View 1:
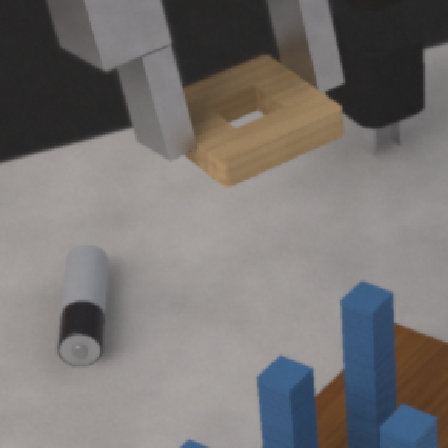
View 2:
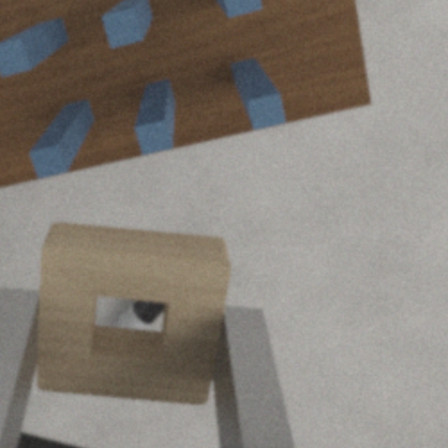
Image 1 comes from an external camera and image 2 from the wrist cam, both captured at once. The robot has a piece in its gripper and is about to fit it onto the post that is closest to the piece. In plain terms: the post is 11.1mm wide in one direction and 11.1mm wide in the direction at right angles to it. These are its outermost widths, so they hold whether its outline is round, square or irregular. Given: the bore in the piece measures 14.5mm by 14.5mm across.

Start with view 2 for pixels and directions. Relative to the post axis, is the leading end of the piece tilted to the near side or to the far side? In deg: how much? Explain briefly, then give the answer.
If it were straight, the piece would be seen about 40° from end-on
It's seen about 41° from end-on
Its back end leans 41 - 40 = 1° to the far side, so its leading end points to the near side
=> 1° to the near side
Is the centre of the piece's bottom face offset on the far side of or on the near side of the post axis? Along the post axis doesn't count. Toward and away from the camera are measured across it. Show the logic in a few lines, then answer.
View 2: leading end at (131, 301), post at (153, 138)
View 1: leading end at (248, 132), post at (284, 372)
Let g be the gap along the axis, d the offset away from view 2's camera, and s the offset to the right in view 2
s ≈ 0.5 mm
In view 2 it looks 35.0 mm out along the axis: 0.37 g + 0.93 d = 35.0
In view 1 it looks 61.5 mm out along the axis: 0.77 g + 0.56 d - 0.3 s = 61.5
Solving: g = 74.1 mm, d = 8.1 mm
=> Far side
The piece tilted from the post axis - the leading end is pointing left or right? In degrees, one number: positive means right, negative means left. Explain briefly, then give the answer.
Leading end at (131, 301)
10 mm back along its center line: (128, 337)
If it were straight, that would be at (125, 336)
The difference has a component of 2.7 px right
At about 5.17 px/mm, that's 2.7 / 5.17 = 0.5 mm
Its back end leans asin(0.5 / 10) = 3° that way, so its leading end points left
=> -3
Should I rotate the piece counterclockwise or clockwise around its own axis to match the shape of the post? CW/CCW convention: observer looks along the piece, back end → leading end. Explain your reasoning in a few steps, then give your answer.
Across its leading end, its midline runs from (47, 293) to (214, 308)
Matched to the post, that would run from (51, 317) to (213, 283)
So it's rolled about 21° clockwise
=> Counterclockwise
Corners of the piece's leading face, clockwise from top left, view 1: (151, 129), (269, 79), (347, 135), (226, 189)
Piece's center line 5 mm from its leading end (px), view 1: (246, 115)
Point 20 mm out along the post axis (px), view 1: (280, 315)
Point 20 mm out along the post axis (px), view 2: (150, 161)
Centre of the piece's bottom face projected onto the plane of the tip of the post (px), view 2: (151, 159)
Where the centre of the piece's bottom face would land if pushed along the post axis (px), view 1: (268, 358)
